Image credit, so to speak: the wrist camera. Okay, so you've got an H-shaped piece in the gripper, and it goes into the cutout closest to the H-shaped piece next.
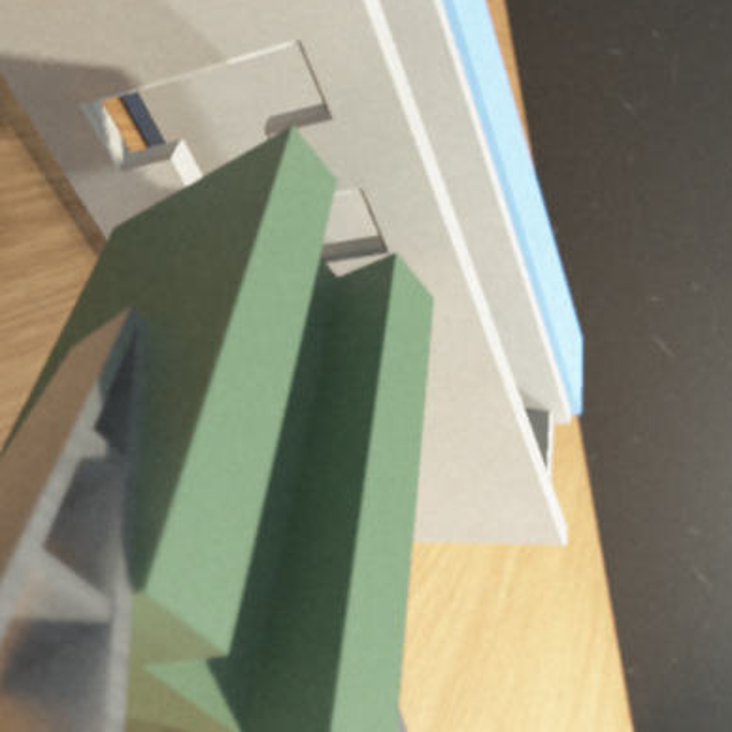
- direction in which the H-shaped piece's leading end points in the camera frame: [0.24, -0.67, 0.70]

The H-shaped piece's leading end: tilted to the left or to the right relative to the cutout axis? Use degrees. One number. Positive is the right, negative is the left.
-4

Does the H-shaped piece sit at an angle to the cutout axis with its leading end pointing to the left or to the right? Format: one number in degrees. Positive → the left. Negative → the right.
4

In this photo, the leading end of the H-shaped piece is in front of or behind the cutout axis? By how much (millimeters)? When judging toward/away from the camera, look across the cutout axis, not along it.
4.8 mm behind

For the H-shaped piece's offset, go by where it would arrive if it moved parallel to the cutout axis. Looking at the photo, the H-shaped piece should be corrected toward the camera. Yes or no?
Yes
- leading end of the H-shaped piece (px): (270, 261)
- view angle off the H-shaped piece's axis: 43°
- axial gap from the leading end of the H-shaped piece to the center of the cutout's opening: 10.4 mm
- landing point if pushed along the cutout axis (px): (285, 224)
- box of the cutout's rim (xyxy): [93, 54, 374, 277]
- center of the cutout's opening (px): (235, 179)

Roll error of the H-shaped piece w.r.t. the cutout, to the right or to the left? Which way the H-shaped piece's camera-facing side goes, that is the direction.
left

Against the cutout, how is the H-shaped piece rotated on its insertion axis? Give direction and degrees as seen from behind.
Anticlockwise 14°
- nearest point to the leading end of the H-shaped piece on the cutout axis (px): (217, 215)

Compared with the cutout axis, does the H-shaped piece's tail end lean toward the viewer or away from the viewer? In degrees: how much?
1° toward
